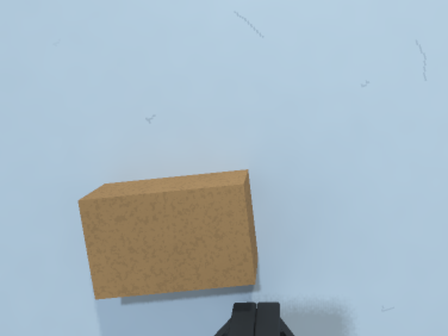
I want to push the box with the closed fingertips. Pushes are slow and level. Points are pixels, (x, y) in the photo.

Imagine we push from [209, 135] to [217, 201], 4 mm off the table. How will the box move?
It slides, and turns clockwise by about 15° (seen from above).
